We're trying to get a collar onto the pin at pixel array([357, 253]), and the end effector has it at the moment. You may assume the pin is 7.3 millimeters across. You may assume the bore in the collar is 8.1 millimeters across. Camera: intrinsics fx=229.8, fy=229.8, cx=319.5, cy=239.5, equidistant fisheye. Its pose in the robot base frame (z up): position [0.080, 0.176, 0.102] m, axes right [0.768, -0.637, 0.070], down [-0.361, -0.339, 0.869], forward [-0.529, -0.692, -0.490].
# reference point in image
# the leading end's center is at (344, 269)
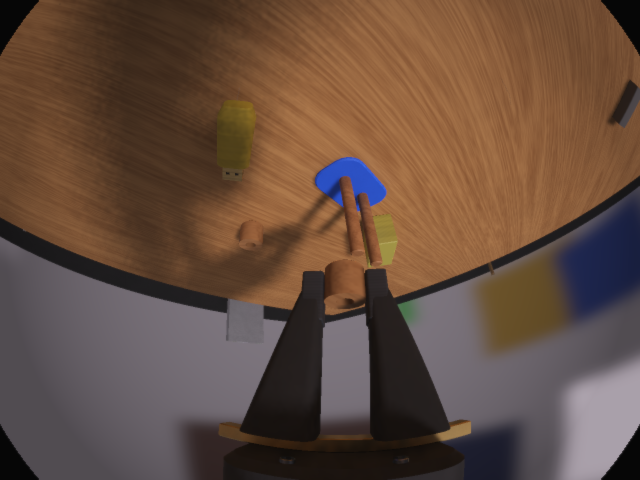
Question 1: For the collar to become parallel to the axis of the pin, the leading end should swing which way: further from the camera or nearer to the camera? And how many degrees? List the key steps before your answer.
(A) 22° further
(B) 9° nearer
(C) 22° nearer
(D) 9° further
If it were straight, the collar would be seen about 69° from end-on
It's seen about 60° from end-on
Its back end leans 69 - 60 = 9° nearer to the camera, so its leading end points further from the camera
Answer: B
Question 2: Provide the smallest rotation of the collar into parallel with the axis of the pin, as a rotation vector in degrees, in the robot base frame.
[10, -1, 0]
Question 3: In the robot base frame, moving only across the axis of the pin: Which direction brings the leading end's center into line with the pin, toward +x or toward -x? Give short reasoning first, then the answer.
Move to the right ≈ 7.7 mm, along [0.87, -0.49, 0.00]
Move further from the camera ≈ 0.7 mm, along [-0.49, -0.87, 0.00]
x: 7.7 × 0.87 + 0.7 × -0.49 = 6.4 mm
Answer: +x
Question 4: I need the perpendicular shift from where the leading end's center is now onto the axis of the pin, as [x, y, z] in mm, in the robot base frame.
[6.4, -4.4, 0.0]
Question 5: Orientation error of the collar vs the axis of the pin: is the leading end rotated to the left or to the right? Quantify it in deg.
4° right
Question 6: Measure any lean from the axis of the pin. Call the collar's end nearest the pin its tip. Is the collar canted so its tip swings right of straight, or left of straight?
Right
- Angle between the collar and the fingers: 0°
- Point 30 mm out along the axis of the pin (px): (366, 313)
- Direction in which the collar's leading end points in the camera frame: [0.03, -0.79, 0.61]
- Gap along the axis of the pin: 7.7 mm
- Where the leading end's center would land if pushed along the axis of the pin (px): (342, 255)
